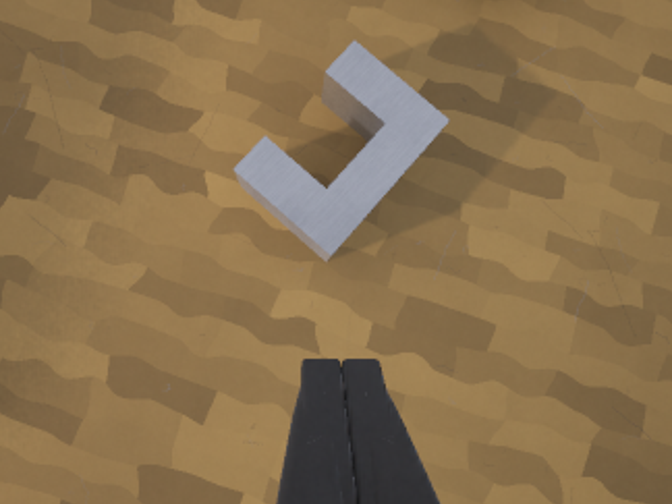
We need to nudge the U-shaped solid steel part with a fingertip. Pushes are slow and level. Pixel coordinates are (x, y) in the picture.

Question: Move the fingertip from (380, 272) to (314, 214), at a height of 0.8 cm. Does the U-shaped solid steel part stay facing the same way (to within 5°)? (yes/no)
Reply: no
